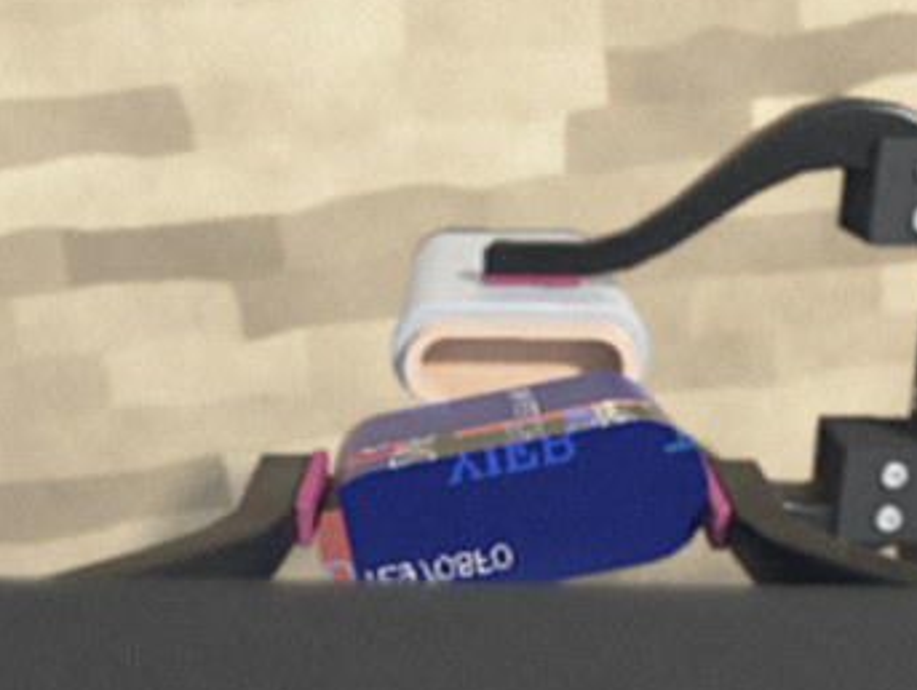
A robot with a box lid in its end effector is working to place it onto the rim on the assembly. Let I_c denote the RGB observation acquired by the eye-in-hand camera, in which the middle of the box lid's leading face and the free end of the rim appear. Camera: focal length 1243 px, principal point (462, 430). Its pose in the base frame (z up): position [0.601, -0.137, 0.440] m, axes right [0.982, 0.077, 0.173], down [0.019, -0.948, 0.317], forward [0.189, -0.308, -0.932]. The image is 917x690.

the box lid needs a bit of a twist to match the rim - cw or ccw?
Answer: cw
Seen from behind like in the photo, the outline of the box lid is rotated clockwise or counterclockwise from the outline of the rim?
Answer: counterclockwise
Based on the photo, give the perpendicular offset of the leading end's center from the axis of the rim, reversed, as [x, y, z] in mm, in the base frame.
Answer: [4.5, -0.4, 0.8]
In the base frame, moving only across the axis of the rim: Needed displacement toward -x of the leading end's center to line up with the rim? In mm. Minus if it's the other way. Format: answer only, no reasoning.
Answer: -5
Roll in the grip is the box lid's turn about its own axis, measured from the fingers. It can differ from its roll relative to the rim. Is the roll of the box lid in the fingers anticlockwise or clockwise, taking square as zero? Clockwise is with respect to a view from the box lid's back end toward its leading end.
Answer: Anticlockwise
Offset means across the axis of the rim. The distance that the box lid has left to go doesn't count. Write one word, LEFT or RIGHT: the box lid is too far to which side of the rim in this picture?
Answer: LEFT
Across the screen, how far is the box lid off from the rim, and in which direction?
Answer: 4 mm to the left
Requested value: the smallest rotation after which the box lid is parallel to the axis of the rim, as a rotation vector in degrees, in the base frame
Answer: [5, -2, 1]
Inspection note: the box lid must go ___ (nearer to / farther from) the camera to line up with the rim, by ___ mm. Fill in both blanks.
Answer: Farther from, 1 mm
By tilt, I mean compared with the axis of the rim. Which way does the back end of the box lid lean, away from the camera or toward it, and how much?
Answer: Toward the camera, 4 degrees.
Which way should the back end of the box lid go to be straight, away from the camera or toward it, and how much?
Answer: Away from the camera, 4 degrees.
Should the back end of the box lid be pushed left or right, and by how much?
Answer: Left, 3°
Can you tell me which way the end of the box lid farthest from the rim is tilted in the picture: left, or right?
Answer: Right
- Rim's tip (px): (521, 368)
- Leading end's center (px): (497, 452)
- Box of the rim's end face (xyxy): [405, 332, 636, 404]
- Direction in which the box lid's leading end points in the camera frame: [-0.04, -0.23, 0.97]
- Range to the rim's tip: 19.3 cm
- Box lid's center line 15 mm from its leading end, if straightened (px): (499, 496)
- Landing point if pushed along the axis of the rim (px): (492, 363)
